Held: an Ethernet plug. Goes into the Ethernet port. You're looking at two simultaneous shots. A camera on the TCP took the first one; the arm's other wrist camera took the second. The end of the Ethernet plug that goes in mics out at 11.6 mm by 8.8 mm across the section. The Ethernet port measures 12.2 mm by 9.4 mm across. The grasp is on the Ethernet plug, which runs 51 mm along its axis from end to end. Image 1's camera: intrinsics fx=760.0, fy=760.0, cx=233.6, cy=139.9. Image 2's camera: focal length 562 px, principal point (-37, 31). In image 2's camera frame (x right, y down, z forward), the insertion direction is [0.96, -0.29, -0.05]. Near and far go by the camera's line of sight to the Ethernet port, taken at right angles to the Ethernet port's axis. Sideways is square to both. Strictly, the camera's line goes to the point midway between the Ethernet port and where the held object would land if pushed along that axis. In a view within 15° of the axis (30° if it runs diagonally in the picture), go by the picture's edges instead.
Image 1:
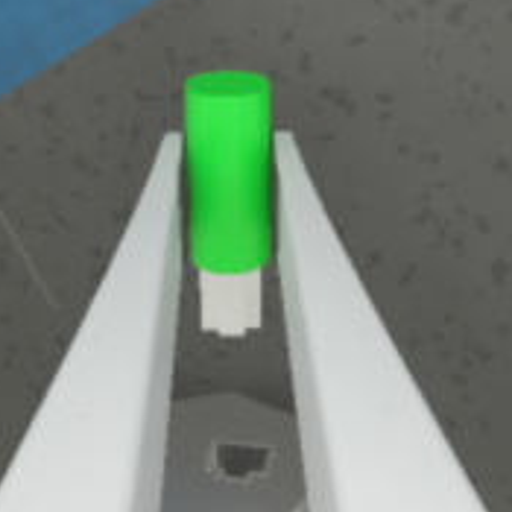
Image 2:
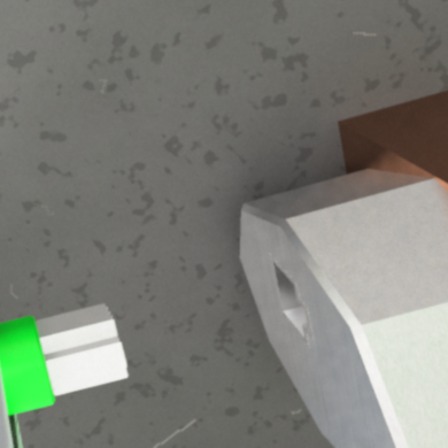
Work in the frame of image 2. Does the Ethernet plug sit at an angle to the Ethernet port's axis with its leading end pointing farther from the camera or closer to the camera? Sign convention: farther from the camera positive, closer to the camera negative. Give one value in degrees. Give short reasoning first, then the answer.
Leading end at (116, 338)
20 mm back along its center line: (20, 363)
If it were straight, that would be at (20, 364)
The difference has a component of 0.7 px closer to the camera
At about 0.53 px/mm, that's 0.7 / 0.53 = 1.3 mm
Its tail end leans asin(1.3 / 20) = 4° that way, so its leading end points farther from the camera
=> 4
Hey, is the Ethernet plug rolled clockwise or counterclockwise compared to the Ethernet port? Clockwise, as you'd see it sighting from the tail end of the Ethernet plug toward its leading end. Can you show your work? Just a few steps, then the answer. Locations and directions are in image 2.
Across its leading end, its midline runs from (109, 310) to (123, 366)
Matched to the Ethernet port, that would run from (111, 314) to (121, 362)
So it's rolled about 13° counterclockwise
=> Counterclockwise
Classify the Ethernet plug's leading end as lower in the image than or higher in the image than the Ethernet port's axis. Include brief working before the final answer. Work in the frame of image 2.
Leading end at (116, 338), Ethernet port at (288, 298)
Gap along the axis ≈ 34.2 mm
Pushed straight in, it lands at (284, 293)
Its miss has a component of 5.7 px up in the image
Scale that way ≈ 6.06 px/mm
Offset = 5.7 / 6.06 = 0.9 mm
=> Higher
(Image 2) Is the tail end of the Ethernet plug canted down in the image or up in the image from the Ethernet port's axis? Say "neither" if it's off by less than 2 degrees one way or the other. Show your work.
Leading end at (116, 338)
20 mm back along its center line: (20, 363)
If it were straight, that would be at (20, 364)
The difference has a component of 1.4 px up in the image
At about 5.79 px/mm, that's 1.4 / 5.79 = 0.2 mm
Its tail end leans asin(0.2 / 20) = 1° that way, so its leading end points down in the image
=> neither
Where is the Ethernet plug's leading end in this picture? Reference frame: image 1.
(231, 319)
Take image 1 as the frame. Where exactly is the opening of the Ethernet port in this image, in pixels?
(239, 457)
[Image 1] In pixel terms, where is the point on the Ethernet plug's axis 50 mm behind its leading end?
(227, 88)
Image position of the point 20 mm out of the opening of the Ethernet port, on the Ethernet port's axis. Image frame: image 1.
(233, 380)
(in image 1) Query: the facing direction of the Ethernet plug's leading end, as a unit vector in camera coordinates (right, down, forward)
[0.01, 0.92, 0.38]
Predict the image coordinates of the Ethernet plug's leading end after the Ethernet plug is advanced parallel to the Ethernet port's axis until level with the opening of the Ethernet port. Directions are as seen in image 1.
(240, 452)
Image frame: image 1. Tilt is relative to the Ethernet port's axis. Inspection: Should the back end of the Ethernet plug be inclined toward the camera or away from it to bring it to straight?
The back end should be inclined 3° away from the camera.
